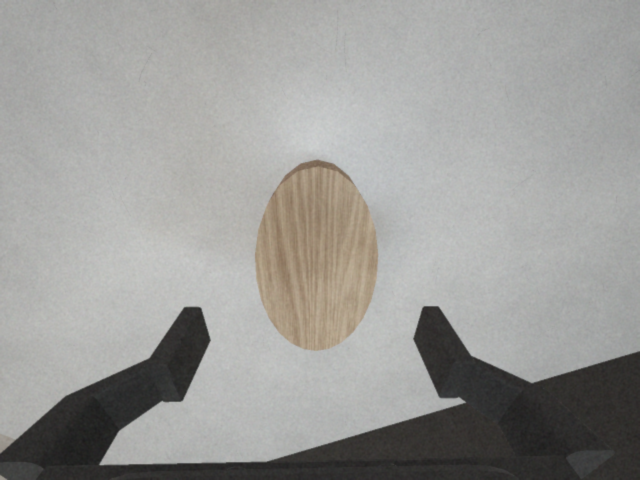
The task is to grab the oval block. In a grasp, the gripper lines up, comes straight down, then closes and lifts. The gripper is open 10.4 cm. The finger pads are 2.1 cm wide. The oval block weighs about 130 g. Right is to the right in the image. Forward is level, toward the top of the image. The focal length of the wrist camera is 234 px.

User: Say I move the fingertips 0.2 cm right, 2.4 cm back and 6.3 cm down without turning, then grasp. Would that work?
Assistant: Yes.

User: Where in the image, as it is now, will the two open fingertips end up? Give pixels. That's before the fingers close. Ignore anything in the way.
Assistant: (248, 282) and (382, 282)

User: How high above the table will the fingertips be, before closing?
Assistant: 0.6 cm

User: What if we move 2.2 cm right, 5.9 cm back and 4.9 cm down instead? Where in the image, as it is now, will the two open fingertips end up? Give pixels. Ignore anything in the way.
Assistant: (276, 328) and (405, 327)

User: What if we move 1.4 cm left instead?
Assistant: (178, 324) and (390, 323)
